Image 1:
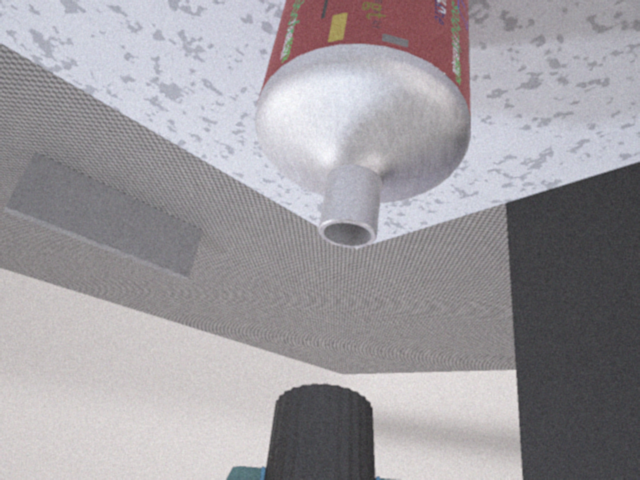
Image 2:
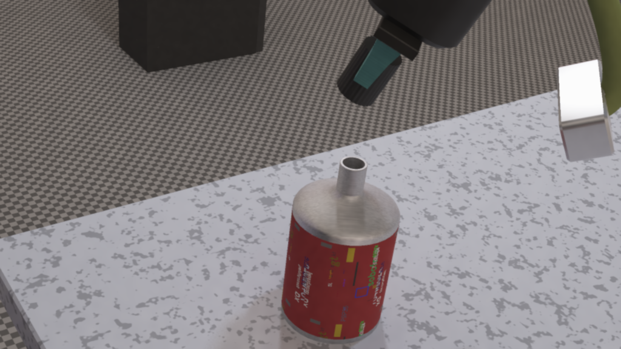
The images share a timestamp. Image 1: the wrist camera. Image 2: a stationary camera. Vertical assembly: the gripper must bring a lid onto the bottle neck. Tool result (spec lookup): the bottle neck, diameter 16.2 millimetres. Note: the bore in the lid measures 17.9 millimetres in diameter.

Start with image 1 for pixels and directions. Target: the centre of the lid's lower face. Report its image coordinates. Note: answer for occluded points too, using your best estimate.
[323, 409]

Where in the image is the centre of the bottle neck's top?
[347, 234]

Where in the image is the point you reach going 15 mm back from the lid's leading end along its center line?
[320, 476]

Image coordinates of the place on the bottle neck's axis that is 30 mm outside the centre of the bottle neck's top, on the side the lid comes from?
[333, 342]

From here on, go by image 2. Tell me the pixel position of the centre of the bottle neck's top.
[353, 163]

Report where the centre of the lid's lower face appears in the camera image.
[355, 91]

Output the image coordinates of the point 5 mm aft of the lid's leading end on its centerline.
[359, 85]

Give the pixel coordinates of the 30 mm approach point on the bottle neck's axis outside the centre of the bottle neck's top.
[361, 117]

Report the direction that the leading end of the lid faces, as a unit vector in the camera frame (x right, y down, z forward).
[-0.46, 0.66, 0.59]

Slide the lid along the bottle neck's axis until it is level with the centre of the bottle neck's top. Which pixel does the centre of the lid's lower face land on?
[344, 161]

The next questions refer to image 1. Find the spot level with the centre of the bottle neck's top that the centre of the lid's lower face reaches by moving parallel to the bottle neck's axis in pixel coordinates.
[345, 243]

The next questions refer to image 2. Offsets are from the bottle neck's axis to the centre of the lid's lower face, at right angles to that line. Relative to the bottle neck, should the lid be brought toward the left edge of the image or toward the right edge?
It should be brought toward the right edge.

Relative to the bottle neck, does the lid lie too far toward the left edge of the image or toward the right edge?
It lies too far toward the left edge.

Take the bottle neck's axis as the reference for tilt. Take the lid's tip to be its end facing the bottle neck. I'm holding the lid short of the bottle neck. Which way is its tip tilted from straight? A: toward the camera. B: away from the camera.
B

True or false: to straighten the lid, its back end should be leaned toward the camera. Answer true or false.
false

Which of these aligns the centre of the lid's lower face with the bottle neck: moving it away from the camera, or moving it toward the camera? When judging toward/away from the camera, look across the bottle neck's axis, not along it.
Toward

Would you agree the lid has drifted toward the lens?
No
